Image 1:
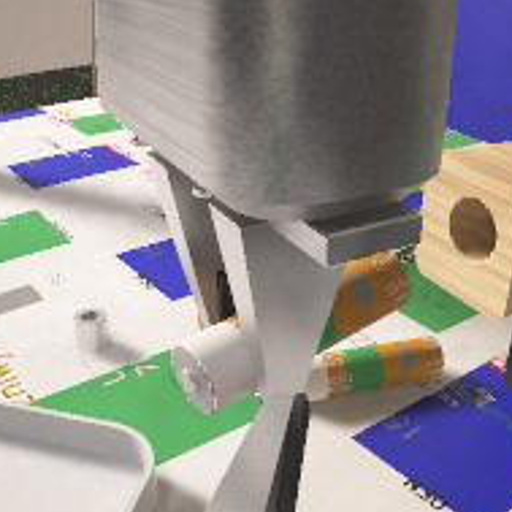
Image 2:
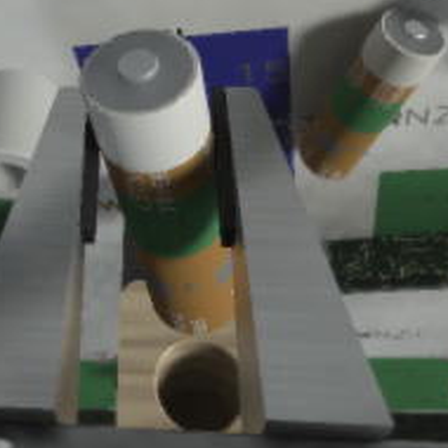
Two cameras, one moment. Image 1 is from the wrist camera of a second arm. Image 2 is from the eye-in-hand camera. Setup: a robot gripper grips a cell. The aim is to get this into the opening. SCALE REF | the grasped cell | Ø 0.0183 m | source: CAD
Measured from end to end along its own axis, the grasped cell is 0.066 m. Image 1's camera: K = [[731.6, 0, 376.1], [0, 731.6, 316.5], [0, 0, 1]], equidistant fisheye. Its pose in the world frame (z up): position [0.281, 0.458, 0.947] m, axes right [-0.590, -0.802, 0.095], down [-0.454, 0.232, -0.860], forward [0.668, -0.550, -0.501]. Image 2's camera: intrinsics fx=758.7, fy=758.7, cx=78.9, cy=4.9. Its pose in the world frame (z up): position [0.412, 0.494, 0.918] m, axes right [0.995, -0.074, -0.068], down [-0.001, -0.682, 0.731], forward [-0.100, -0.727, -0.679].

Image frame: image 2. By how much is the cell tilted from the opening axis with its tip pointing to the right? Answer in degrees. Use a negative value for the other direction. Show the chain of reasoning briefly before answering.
Tip at [195, 291]
50 mm back along its center line: [154, 133]
If it were straight, that would be at [206, 160]
The difference has a component of 55.6 px to the left
At about 6.38 px/mm, that's 55.6 / 6.38 = 8.7 mm
Its rear end leans asin(8.7 / 50) = 10° that way, so its tip points to the right
So: 10
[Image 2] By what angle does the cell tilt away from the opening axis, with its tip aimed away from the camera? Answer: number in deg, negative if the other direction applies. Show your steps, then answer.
Tip at [195, 291]
50 mm back along its center line: [154, 133]
If it were straight, that would be at [206, 160]
The difference has a component of 22.2 px further from the camera
At about 5.4 px/mm, that's 22.2 / 5.4 = 4.1 mm
Its rear end leans asin(4.1 / 50) = 5° that way, so its tip points nearer to the camera
So: -5
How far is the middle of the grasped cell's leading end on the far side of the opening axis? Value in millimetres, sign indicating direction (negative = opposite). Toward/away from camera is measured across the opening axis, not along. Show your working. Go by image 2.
Image 2: tip at [195, 291], opening at [199, 385]
Image 1: tip at [387, 277], opening at [472, 230]
Let g be the gap along the axis, d the offset away from image 2's camera, and s the offset to the right in image 2
s ≈ -3.0 mm
In image 2 it looks 16.7 mm out along the axis: 0.29 g + 0.96 d + 0.03 s = 16.7
In image 1 it looks 25.8 mm out along the axis: 0.74 g + 0.43 d + 0.52 s = 25.8
Solving: g = 32.5 mm, d = 7.7 mm
So: 7.7
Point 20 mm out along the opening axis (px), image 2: [203, 354]
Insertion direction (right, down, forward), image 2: [0.08, 0.68, 0.73]
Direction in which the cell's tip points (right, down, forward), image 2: [0.23, 0.75, 0.62]
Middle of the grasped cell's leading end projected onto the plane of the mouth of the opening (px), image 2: [190, 348]
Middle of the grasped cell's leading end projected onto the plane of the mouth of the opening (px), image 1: [472, 256]
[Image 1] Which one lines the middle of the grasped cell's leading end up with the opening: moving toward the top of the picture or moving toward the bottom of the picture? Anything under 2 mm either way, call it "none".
Up
